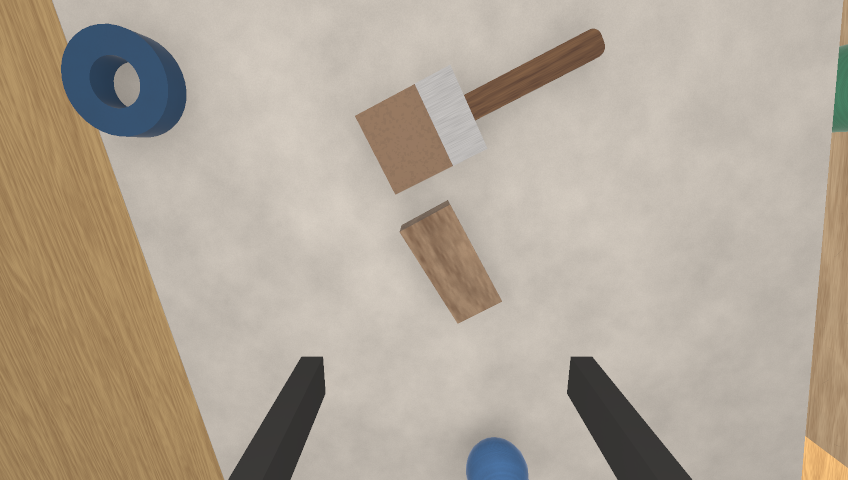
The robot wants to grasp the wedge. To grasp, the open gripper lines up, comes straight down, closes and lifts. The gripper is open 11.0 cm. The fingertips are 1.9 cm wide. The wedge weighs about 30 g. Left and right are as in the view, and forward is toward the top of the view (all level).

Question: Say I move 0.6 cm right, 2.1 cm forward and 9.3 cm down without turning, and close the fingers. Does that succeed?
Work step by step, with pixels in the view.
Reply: Open fingertips: (368, 267) and (528, 267)
Their height above the table: 3.1 cm
Way in: clear.
Between the pads: nothing. They close 1.0 cm short of it.
Answer: No.
